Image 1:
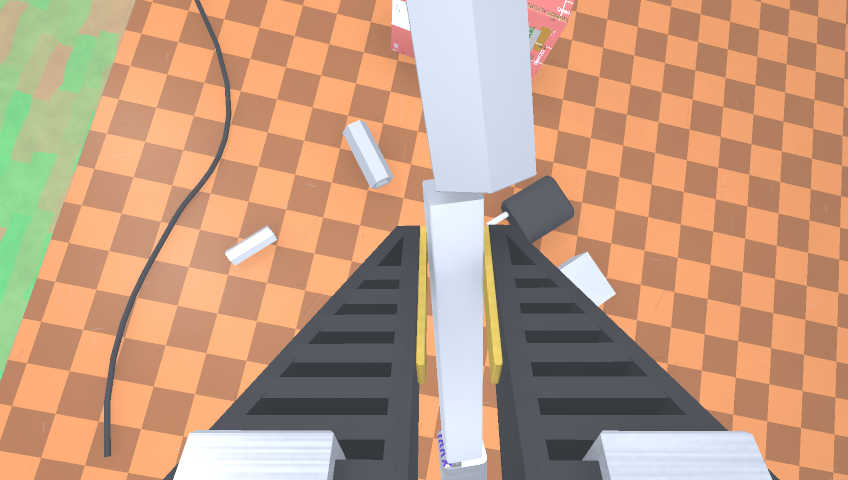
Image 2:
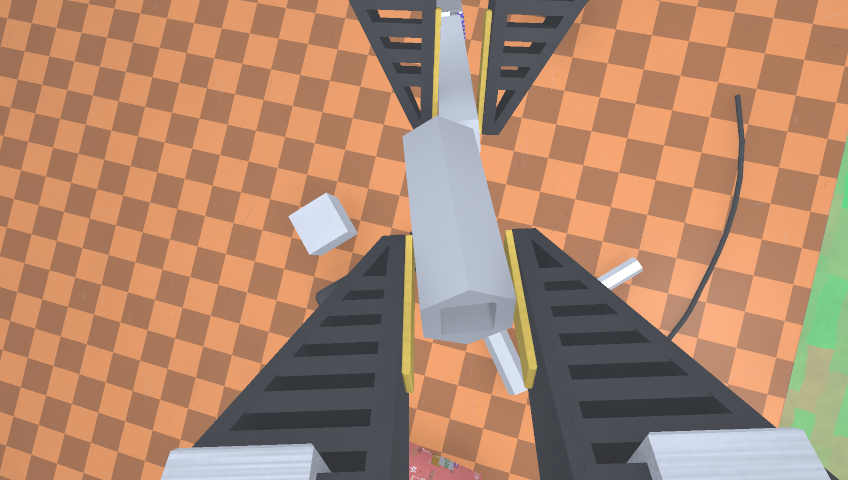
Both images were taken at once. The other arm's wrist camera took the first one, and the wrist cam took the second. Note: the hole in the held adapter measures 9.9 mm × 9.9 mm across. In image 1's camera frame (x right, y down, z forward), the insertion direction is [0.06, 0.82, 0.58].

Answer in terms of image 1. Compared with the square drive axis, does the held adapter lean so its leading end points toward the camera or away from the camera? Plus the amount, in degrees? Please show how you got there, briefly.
If it were straight, the held adapter would be seen about 63° from end-on
It's seen about 71° from end-on
Its back end leans 71 - 63 = 8° away from the camera, so its leading end points toward the camera
Answer: 8° toward
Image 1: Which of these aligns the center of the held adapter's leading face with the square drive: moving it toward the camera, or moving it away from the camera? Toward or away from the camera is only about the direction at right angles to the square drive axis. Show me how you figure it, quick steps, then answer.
Image 1: leading end at (481, 175), square drive at (452, 189)
Image 2: leading end at (438, 147), square drive at (460, 139)
Let g be the gap along the axis, d the offset away from image 1's camera, and s the offset to the right in image 1
s ≈ 5.3 mm
In image 1 it looks 2.2 mm out along the axis: 0.88 g + 0.47 d - 0.02 s = 2.2
In image 2 it looks 1.4 mm out along the axis: 0.5 g + 0.84 d - 0.18 s = 1.4
Solving: g = 1.6 mm, d = 1.8 mm
Answer: toward
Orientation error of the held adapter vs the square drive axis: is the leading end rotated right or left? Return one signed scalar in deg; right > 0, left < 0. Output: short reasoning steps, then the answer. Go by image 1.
Leading end at (481, 175)
20 mm back along its center line: (468, 54)
If it were straight, that would be at (482, 56)
The difference has a component of 13.3 px left
At about 6.51 px/mm, that's 13.3 / 6.51 = 2.0 mm
Its back end leans asin(2.0 / 20) = 6° that way, so its leading end points right
Answer: 6
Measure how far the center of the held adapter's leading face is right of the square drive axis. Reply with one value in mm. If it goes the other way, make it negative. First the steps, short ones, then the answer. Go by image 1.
Leading end at (481, 175), square drive at (452, 189)
Gap along the axis ≈ 1.6 mm
Pushed straight on, it lands at (481, 183)
Its miss has a component of 29.9 px right
Scale that way ≈ 5.66 px/mm
Offset = 29.9 / 5.66 = 5.3 mm
Answer: 5.3
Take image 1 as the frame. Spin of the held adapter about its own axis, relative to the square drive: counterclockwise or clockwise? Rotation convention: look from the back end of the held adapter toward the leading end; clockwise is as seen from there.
clockwise
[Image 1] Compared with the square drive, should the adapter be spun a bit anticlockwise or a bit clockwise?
anticlockwise
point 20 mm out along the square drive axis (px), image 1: (447, 72)
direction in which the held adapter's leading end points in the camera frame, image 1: [0.16, 0.88, 0.45]
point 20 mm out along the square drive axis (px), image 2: (465, 186)
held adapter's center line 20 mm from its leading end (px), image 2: (448, 206)
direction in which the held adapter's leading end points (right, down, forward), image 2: [-0.10, -0.77, 0.63]
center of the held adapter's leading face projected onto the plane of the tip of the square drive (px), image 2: (438, 144)
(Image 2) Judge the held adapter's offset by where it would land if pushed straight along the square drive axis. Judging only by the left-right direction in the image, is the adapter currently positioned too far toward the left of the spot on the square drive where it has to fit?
Yes
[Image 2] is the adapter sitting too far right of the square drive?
no
